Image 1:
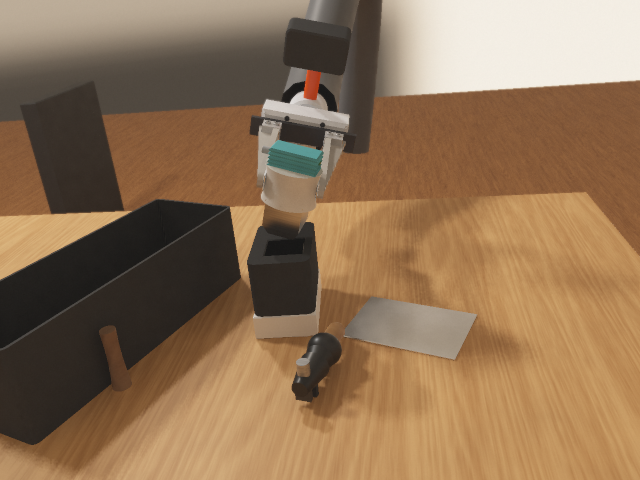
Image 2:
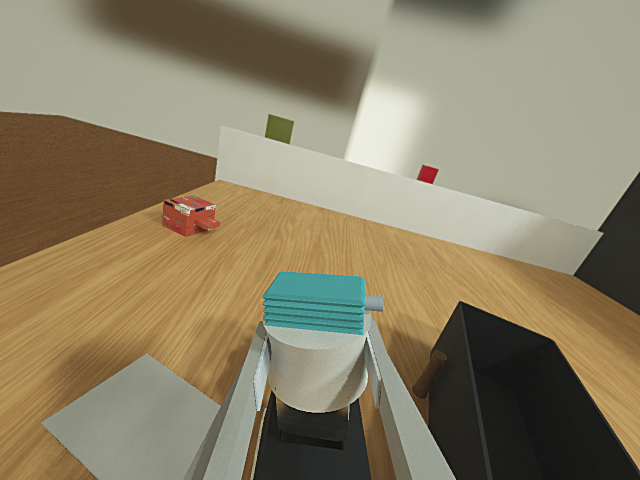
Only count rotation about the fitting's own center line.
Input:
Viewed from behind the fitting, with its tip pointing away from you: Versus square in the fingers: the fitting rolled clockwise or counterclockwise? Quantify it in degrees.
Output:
10° clockwise
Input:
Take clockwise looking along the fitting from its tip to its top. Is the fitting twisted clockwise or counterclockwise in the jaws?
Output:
Counterclockwise
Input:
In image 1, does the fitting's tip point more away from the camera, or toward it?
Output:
Away
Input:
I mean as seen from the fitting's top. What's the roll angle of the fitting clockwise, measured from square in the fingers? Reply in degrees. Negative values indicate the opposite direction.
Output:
10
